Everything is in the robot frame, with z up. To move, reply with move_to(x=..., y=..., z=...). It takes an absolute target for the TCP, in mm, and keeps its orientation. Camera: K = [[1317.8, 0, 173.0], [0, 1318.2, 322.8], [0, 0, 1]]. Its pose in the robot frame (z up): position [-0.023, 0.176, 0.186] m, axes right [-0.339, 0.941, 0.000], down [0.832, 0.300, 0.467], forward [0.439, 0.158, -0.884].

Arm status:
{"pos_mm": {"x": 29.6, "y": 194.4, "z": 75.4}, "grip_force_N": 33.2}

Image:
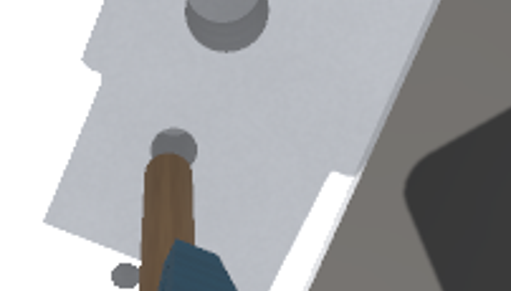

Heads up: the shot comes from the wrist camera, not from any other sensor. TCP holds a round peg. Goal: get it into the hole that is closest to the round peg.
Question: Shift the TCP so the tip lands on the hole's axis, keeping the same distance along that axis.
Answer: move_to(x=30.7, y=195.5, z=75.4)
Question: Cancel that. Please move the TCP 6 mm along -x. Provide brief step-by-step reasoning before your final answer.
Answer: Now at {"x": 29.6, "y": 194.4, "z": 75.4}
Move by {"x": -6.0, "y": 0.0, "z": 0.0}
x: 29.6 - 6.0 = 23.6
y: 194.4 + 0.0 = 194.4
z: 75.4 + 0.0 = 75.4
Final answer: move_to(x=23.6, y=194.4, z=75.4)
